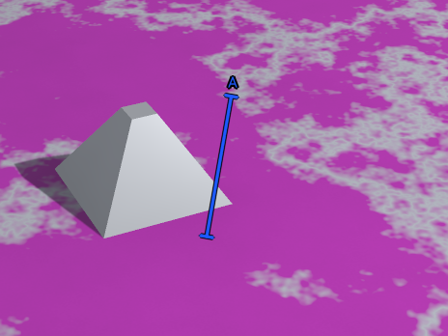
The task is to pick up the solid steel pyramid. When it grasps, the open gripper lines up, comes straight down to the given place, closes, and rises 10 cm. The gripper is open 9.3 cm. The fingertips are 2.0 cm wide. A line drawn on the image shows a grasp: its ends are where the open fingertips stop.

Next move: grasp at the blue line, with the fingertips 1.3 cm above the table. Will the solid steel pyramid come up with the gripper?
No
